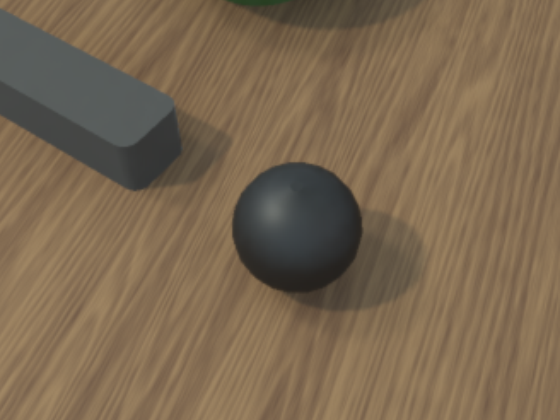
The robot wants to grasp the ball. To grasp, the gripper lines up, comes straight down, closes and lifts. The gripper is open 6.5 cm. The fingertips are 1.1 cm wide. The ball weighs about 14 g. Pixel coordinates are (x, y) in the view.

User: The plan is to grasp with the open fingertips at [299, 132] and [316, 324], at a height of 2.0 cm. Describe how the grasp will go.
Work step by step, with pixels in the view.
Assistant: Way in: clear.
The fingers overlap it by 1.5 cm from their tips.
Width at the pads: 3.4 cm
Once gripped, the pads press on it about 10° from head-on.
Weight: about 14 g
Center of mass: [297, 227], 0.3 cm horizontally from the middle of where it's gripped
The pads can hold that.
Answer: It's held firmly, and lifts cleanly.
